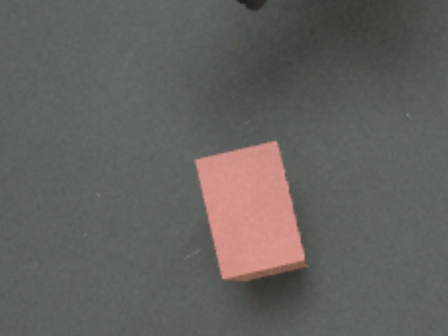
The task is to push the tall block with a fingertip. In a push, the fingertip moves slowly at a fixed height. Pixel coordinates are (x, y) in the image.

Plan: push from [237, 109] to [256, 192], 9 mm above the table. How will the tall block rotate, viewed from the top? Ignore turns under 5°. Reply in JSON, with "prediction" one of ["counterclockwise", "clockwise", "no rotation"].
{"prediction": "no rotation"}
